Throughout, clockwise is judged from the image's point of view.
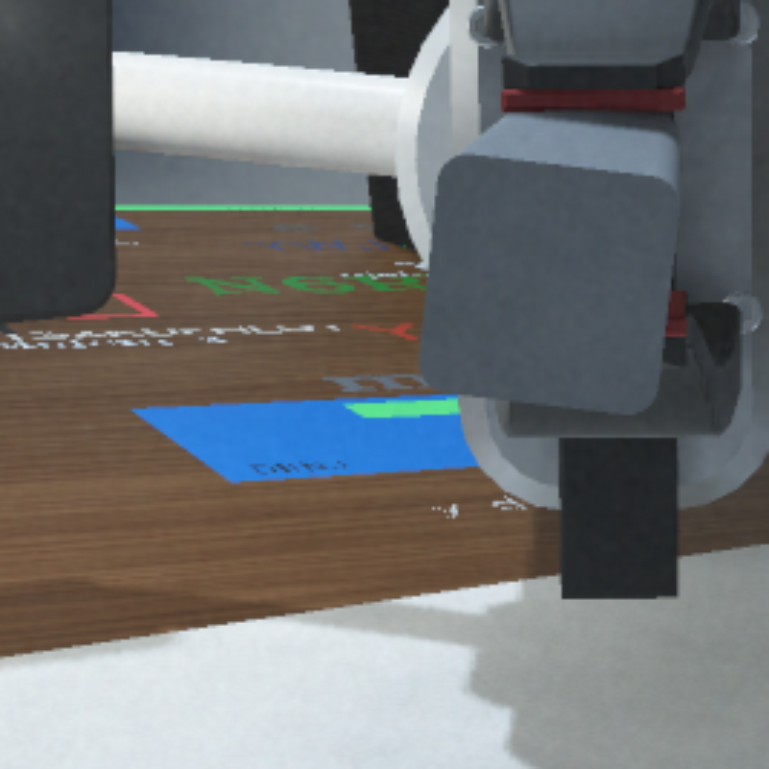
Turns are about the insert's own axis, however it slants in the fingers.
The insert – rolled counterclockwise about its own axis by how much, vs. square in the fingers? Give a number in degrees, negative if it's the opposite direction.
-7
